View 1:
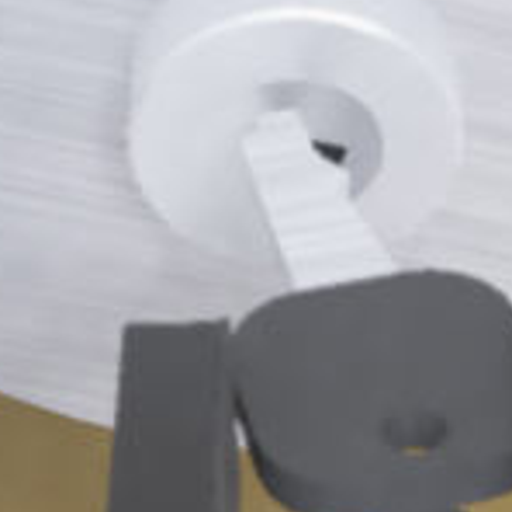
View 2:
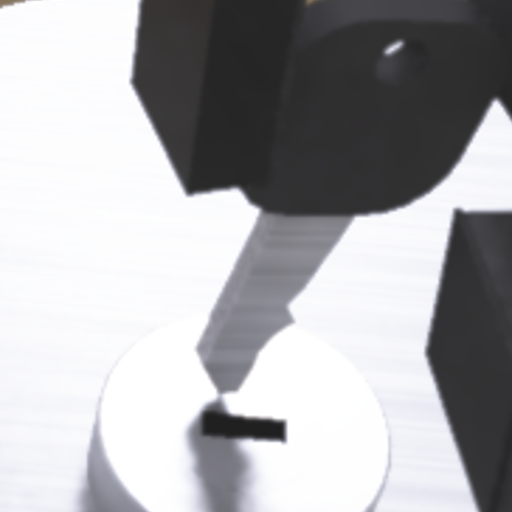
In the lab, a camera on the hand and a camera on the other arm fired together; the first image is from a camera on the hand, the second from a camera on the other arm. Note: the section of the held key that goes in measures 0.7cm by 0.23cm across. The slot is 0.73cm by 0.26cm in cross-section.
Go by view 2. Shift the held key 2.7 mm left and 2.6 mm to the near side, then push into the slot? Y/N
No. That move goes the wrong way. Swing the held key's back end 8.1° left and 12.0° to the near side, pivoting on its tip. Roll it 18.3° clockwise, as seen from its back end. Move the held key 2.7 mm right and 2.6 mm to the near side. Then slide it straight in.
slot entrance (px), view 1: (295, 149)
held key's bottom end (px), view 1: (280, 125)
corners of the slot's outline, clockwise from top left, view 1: (252, 125), (348, 147), (337, 173), (242, 152)
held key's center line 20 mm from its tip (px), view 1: (350, 295)
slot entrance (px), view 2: (244, 427)
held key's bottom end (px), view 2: (223, 383)
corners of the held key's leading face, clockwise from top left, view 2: (207, 373), (229, 372), (239, 393), (216, 393)
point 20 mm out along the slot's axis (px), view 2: (290, 278)
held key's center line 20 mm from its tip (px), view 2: (313, 206)
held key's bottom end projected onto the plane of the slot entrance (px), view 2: (219, 394)
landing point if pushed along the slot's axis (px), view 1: (280, 110)
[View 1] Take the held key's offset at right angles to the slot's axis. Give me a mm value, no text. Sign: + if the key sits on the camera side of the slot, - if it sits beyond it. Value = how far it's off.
3.6
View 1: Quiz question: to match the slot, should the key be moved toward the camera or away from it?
Away from it
